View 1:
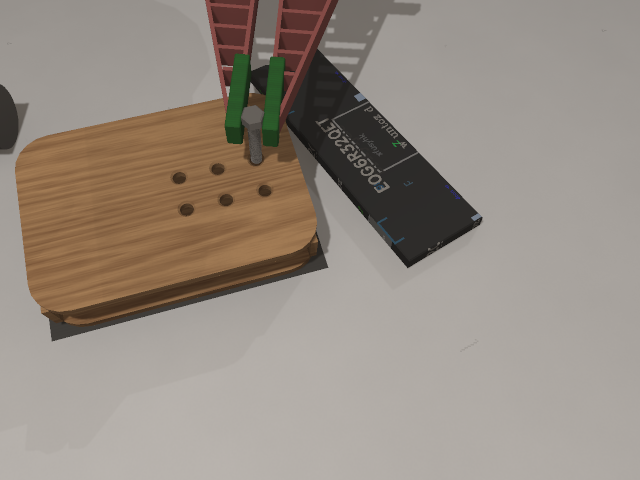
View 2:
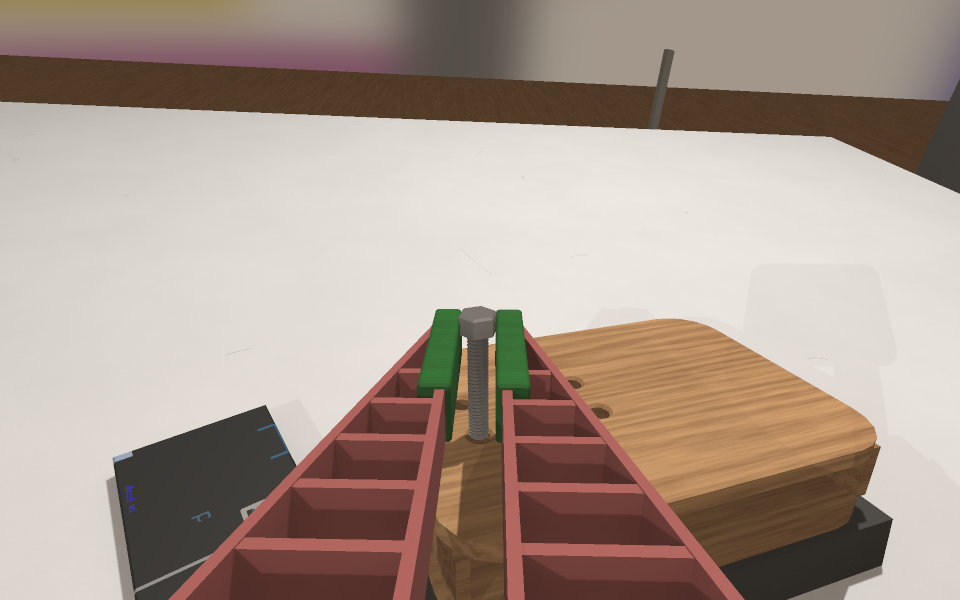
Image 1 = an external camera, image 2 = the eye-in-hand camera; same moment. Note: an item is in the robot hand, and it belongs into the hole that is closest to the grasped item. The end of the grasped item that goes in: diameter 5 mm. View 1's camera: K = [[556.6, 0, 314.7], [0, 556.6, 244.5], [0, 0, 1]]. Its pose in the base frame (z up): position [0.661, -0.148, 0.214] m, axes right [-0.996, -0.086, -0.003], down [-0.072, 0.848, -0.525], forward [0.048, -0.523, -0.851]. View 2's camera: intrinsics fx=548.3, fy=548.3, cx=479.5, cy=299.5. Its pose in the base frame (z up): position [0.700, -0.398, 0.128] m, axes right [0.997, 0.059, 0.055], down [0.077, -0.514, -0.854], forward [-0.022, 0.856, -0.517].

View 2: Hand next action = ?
It's lined up and straight, so push it straight in.
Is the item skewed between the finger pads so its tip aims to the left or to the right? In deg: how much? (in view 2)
0 deg
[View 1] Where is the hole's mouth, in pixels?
x=255, y=159
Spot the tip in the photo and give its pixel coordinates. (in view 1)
x=256, y=159
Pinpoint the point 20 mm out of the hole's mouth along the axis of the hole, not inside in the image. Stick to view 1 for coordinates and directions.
x=253, y=132
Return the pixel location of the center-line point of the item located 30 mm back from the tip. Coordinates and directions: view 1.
x=252, y=117
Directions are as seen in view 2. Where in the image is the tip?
x=478, y=434
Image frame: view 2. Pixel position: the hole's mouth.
x=479, y=434
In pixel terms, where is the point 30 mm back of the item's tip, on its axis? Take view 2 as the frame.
x=477, y=321
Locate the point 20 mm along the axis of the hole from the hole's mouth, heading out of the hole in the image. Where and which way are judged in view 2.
x=479, y=362
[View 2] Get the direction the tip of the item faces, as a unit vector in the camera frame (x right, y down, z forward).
[0.01, 0.93, 0.37]
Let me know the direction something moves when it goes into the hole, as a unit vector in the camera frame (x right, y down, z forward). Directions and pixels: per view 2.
[0.00, 0.93, 0.37]
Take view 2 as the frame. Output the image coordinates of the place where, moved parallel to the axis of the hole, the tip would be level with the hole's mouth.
x=478, y=434
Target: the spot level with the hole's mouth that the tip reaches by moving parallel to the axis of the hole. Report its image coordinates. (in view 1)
x=256, y=159
